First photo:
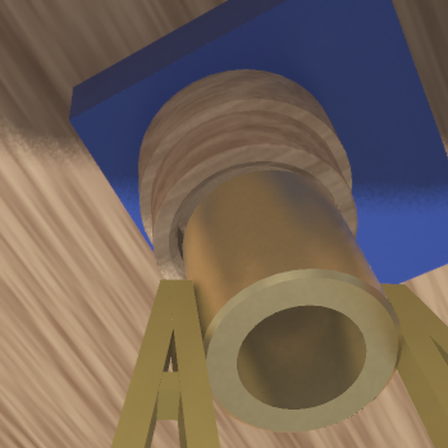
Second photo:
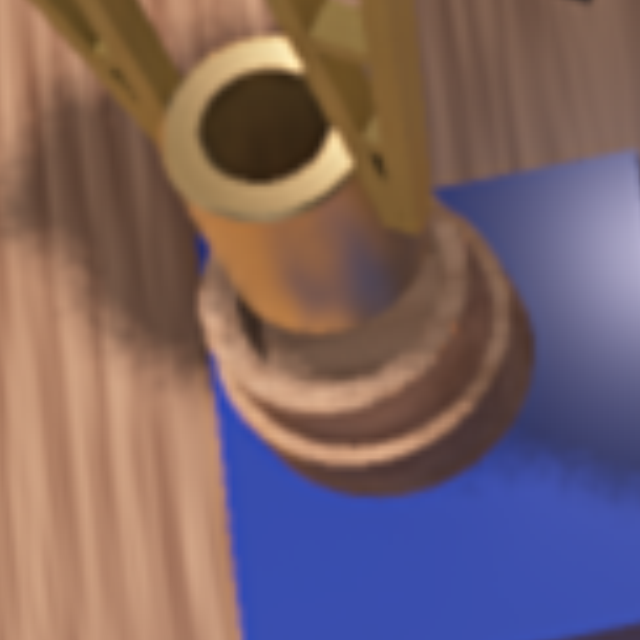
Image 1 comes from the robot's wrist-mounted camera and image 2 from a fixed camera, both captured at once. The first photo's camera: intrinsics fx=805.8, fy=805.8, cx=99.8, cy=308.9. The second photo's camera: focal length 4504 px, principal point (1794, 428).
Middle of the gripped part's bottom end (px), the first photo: (262, 245)
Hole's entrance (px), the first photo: (254, 238)
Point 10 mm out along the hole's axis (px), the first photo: (262, 272)
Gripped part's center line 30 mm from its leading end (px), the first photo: (299, 355)
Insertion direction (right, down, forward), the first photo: [0.02, -0.60, 0.80]
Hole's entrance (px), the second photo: (333, 285)
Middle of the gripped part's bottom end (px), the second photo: (328, 241)
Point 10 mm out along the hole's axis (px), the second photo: (311, 255)
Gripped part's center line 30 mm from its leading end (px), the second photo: (267, 128)
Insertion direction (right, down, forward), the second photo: [-0.02, 0.35, 0.94]
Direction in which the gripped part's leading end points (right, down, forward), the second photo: [-0.05, 0.41, 0.91]
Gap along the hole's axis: 7.1 mm
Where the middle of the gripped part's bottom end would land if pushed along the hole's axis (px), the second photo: (344, 263)
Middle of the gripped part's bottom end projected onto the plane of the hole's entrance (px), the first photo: (256, 222)

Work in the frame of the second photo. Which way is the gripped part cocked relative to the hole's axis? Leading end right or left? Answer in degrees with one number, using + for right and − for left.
-2

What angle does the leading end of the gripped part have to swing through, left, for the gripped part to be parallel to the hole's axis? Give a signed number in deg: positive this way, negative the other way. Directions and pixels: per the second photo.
-2

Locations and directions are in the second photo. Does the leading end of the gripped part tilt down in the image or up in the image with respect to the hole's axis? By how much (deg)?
Down, 4 degrees

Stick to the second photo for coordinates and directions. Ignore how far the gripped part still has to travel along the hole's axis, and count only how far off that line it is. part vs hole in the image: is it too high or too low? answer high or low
high

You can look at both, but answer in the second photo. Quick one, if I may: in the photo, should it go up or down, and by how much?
Down, 3.1 mm
